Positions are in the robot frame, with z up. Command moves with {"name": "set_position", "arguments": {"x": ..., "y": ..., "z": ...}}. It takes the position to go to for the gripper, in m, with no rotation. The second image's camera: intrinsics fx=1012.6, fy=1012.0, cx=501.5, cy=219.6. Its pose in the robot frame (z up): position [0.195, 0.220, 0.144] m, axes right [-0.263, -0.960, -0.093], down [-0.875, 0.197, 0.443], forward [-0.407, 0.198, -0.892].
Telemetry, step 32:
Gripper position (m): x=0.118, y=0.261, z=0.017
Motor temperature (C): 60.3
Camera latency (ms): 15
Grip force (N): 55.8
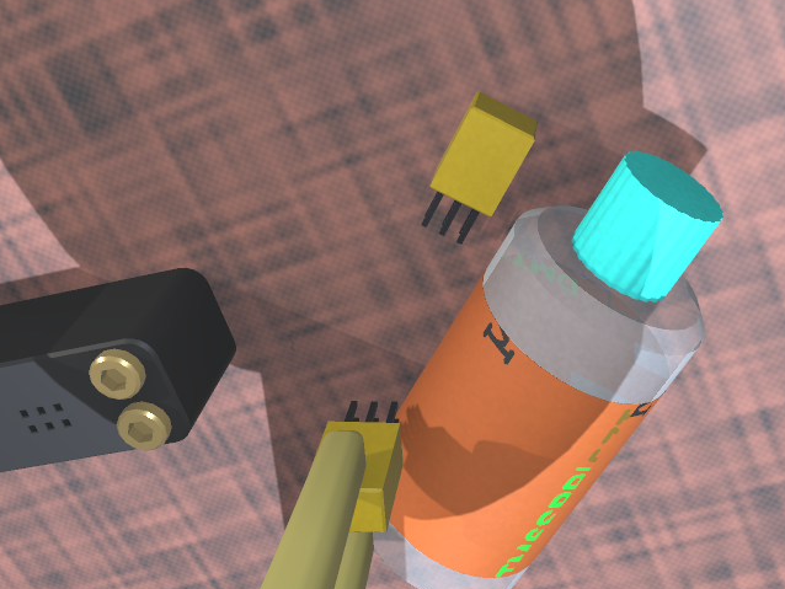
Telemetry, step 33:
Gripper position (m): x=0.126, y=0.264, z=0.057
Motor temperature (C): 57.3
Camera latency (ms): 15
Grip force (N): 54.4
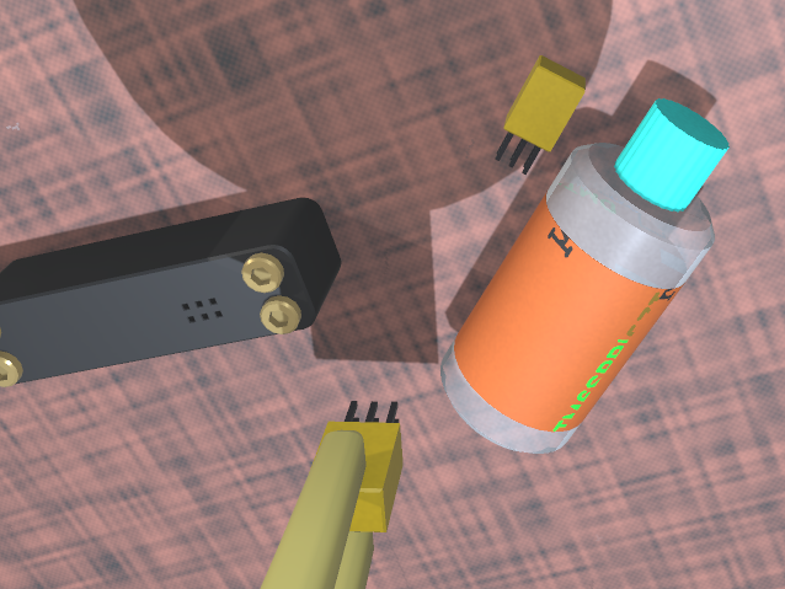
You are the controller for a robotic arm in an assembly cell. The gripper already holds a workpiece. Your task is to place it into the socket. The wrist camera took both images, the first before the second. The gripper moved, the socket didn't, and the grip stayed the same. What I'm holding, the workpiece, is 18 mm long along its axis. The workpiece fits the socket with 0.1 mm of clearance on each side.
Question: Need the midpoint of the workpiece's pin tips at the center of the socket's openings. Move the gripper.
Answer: {"name": "set_position", "arguments": {"x": 0.125, "y": 0.304, "z": 0.017}}
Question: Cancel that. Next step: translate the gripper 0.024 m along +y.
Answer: {"name": "set_position", "arguments": {"x": 0.126, "y": 0.288, "z": 0.057}}
